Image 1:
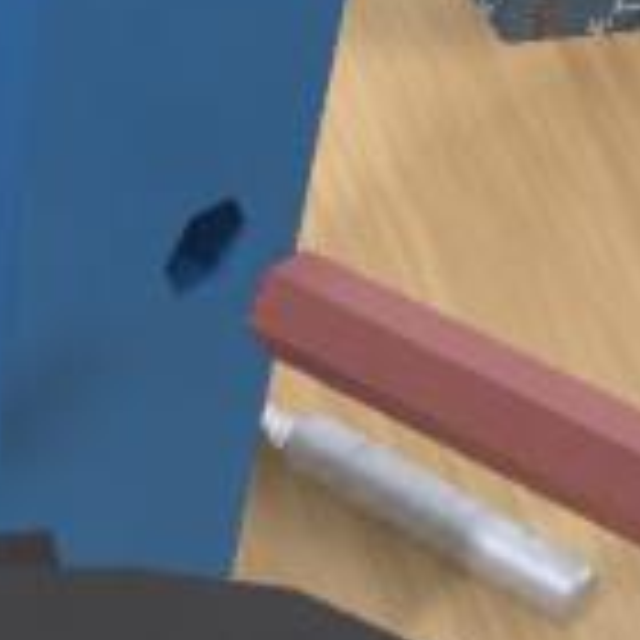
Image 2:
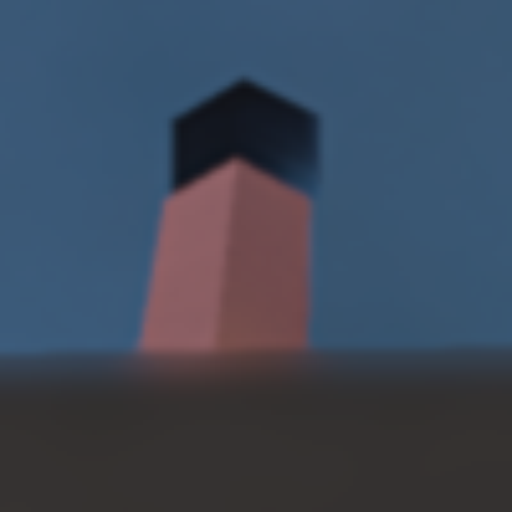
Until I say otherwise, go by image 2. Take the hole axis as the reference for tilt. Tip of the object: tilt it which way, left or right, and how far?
4° to the left
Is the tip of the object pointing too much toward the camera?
No
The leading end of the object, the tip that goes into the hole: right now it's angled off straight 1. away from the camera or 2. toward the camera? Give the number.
1
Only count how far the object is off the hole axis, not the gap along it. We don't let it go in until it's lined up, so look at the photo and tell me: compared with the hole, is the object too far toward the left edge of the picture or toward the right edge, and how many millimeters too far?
Toward the left edge, 1.0 mm
